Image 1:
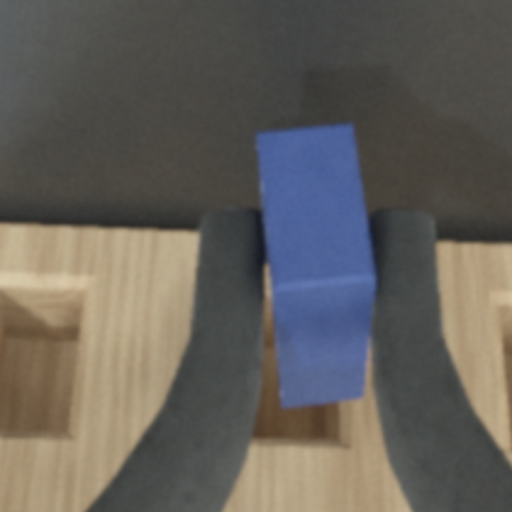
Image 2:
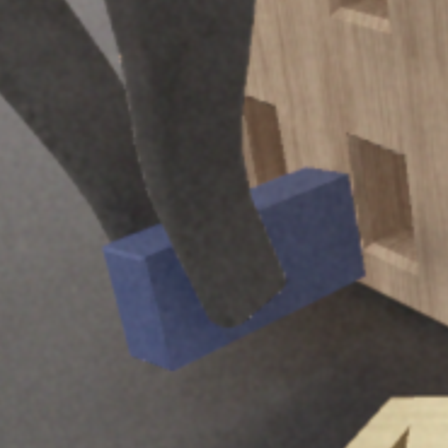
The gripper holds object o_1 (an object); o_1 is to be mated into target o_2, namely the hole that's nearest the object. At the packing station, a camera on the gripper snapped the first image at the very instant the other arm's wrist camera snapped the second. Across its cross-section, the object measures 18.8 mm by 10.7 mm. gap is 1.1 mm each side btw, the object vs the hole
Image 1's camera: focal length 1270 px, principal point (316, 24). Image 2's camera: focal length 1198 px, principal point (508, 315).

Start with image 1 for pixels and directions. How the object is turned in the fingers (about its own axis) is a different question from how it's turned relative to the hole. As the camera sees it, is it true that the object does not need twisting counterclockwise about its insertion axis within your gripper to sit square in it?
Yes
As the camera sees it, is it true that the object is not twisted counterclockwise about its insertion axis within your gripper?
No
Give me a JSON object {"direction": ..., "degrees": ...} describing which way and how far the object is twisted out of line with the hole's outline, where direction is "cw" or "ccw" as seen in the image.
{"direction": "ccw", "degrees": 7}
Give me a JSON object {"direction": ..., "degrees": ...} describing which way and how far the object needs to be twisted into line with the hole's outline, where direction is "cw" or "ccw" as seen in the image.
{"direction": "cw", "degrees": 7}
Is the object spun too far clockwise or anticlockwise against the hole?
anticlockwise
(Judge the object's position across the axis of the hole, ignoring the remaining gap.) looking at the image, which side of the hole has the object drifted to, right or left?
right
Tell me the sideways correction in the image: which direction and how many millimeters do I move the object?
Left, 2.0 mm
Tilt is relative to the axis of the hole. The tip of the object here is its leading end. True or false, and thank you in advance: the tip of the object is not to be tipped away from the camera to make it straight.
True
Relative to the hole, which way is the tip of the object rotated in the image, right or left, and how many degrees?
Right, 4 degrees
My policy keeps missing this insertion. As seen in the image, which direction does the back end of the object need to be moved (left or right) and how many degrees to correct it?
Right, 4 degrees
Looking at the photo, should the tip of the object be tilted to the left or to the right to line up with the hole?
To the left.
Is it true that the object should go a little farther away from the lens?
No
